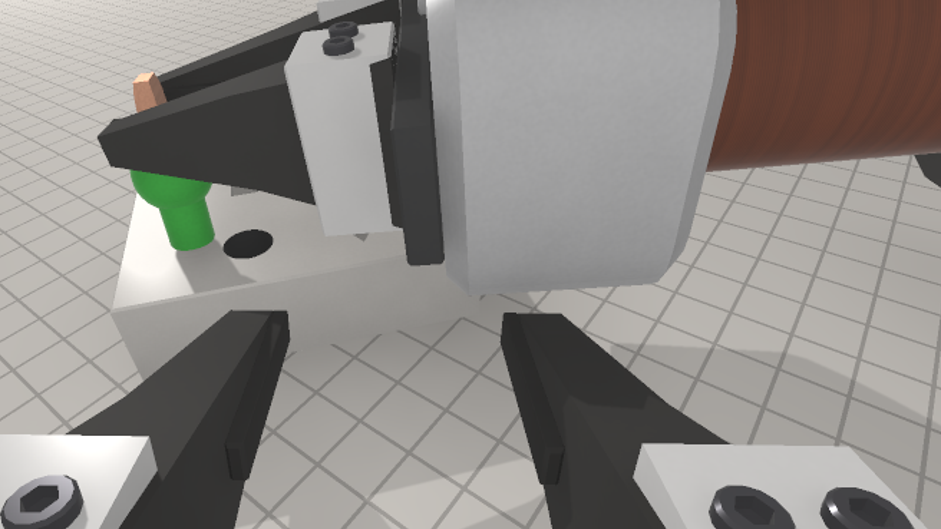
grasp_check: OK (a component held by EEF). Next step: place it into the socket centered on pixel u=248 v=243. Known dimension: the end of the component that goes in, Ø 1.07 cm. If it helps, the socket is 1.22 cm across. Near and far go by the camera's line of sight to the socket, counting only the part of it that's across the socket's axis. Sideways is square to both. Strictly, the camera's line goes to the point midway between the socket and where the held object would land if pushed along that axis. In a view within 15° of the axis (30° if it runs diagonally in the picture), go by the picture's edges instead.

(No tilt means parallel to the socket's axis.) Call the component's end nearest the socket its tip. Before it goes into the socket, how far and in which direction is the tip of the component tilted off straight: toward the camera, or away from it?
8° toward the camera
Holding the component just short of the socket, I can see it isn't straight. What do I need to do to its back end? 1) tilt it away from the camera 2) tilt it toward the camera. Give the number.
2
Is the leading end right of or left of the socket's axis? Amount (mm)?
Left, 12 mm
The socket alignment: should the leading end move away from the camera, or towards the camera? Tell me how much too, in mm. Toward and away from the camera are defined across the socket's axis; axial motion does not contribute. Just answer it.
Towards, 6 mm
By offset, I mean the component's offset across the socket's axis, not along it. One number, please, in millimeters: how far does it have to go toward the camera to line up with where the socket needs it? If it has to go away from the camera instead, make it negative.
+6 mm
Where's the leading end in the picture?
(193, 240)
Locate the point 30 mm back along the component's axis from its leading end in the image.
(156, 118)
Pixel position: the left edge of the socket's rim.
(223, 250)
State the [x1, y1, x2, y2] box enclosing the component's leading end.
[172, 231, 214, 250]
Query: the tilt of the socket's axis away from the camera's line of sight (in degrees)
56 degrees
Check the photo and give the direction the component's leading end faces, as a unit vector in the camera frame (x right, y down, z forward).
[0.10, 0.85, 0.51]
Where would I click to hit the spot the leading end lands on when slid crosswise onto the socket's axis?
(247, 239)
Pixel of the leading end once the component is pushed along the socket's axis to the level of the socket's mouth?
(194, 244)
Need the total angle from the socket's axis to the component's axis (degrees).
8 degrees
